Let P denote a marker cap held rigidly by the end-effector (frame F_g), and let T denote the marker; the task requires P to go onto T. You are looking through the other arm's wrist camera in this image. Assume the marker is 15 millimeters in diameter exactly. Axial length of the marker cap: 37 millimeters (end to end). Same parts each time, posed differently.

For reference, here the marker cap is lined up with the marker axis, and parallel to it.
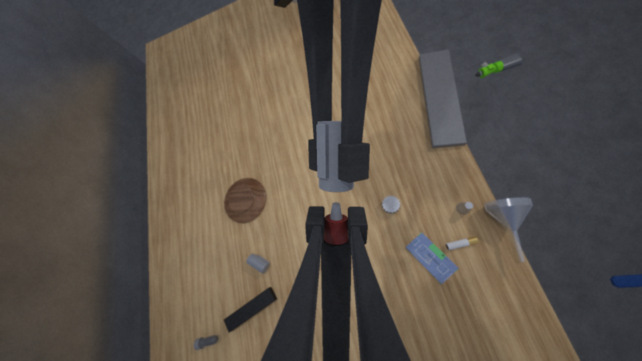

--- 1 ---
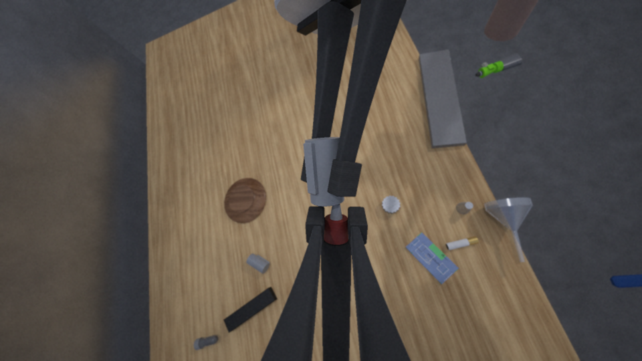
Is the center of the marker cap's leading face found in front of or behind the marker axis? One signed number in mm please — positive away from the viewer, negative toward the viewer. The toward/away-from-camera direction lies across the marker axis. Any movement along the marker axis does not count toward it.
2.5
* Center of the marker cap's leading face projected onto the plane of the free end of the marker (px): [327, 202]

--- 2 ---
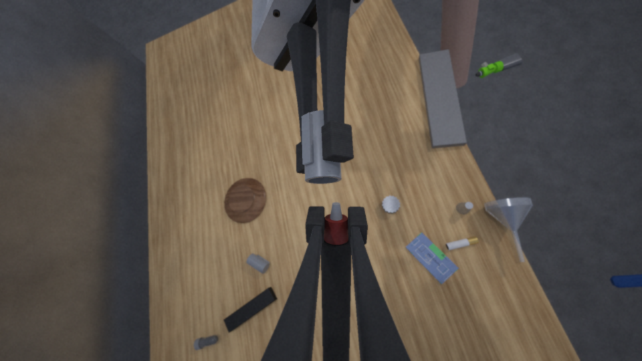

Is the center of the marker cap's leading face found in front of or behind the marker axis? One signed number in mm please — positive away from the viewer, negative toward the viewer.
-5.0
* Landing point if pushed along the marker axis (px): [323, 206]

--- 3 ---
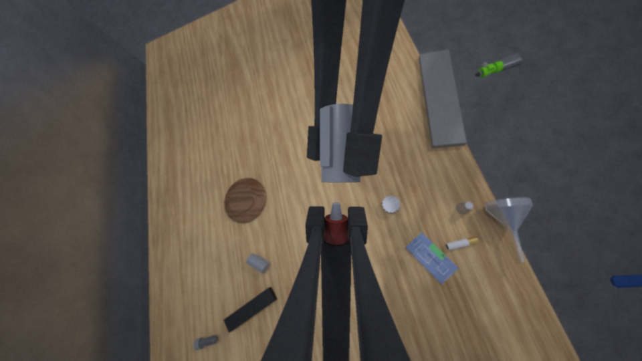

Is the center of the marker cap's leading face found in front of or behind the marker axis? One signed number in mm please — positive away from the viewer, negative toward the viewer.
-13.6
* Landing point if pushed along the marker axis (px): [340, 213]

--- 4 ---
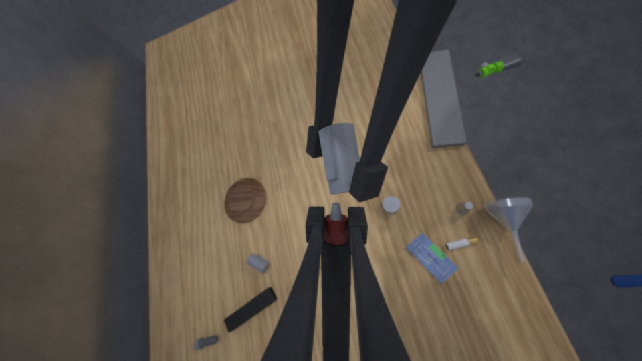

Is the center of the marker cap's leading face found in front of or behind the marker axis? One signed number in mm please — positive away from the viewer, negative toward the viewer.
-2.3
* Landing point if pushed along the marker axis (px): [347, 205]

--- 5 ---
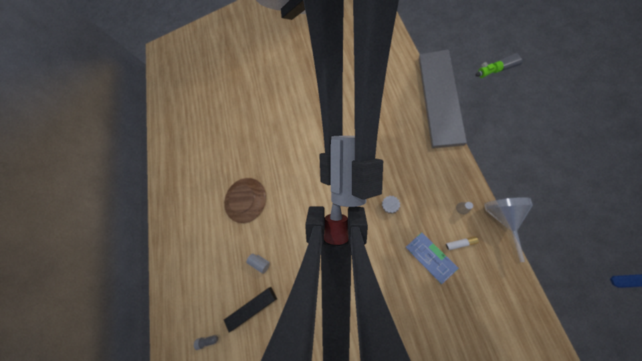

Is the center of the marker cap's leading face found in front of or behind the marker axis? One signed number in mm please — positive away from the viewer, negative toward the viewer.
-1.0
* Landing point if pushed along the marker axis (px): [348, 204]

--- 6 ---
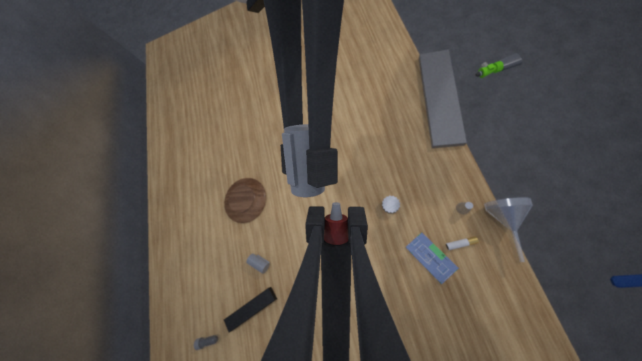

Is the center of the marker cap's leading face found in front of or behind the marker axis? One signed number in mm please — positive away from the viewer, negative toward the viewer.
2.5
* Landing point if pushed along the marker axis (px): [308, 202]
